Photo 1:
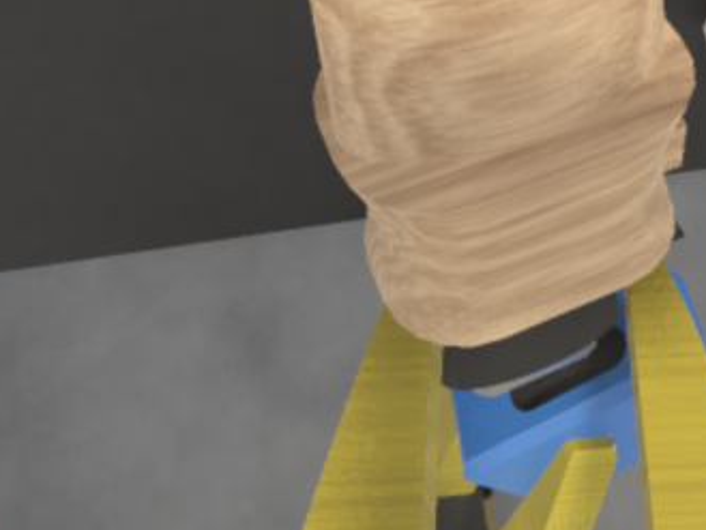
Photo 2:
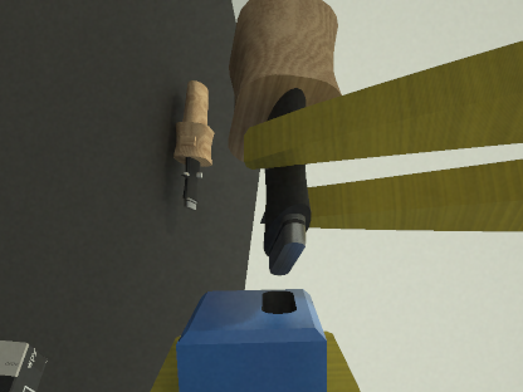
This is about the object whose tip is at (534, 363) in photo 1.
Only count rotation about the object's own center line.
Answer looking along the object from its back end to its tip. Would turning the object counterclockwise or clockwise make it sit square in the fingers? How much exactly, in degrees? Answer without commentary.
23 deg clockwise
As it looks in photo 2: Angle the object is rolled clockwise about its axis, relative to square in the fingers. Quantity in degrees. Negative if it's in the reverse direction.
23
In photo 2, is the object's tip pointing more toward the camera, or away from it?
toward
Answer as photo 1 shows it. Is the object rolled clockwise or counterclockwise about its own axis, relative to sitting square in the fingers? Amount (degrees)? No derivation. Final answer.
23 deg counterclockwise
